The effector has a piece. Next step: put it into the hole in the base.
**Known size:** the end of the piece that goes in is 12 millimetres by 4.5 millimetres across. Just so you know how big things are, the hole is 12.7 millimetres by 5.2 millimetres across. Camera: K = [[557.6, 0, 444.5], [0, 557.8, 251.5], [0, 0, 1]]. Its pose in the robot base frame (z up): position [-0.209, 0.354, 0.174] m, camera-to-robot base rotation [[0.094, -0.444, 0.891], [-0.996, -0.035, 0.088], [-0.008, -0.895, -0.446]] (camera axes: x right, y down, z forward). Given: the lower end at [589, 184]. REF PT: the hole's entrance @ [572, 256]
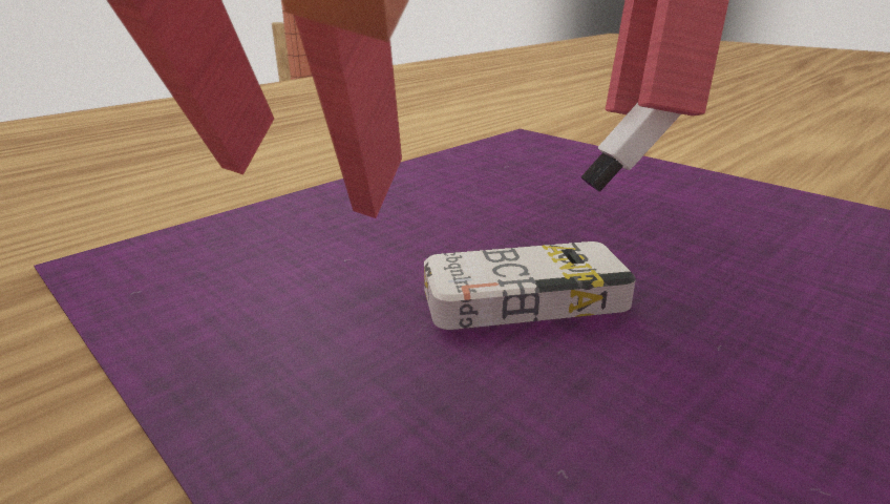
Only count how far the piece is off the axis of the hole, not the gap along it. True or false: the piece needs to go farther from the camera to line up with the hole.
False
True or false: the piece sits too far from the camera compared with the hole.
True
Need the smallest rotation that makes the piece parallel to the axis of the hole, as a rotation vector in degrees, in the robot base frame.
[-39, -13, 0]
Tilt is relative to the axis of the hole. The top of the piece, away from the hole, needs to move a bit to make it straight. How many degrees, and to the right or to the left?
36° to the left
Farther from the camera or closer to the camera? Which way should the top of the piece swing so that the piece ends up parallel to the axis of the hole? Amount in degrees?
Closer, 22°
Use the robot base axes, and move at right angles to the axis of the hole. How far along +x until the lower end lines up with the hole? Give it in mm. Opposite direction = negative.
-3.7
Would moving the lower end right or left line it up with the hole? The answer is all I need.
Left
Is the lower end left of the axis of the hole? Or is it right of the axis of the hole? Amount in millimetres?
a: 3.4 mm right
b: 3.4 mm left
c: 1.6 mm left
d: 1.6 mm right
a
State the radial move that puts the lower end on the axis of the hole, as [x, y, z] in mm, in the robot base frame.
[-3.7, 4.1, 0.0]
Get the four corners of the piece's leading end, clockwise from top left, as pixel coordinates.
[580, 177], [591, 184], [599, 192], [588, 184]
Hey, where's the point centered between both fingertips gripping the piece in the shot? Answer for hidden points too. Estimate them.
[651, 113]
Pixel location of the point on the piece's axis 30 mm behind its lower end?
[648, 119]
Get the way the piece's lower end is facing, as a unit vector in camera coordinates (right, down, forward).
[-0.64, 0.74, 0.21]
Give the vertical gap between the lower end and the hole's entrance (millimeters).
27.6 mm
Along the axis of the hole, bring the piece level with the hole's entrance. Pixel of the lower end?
[582, 252]
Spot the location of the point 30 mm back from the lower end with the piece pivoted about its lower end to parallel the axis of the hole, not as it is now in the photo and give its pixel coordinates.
[599, 101]
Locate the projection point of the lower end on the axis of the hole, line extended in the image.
[579, 187]
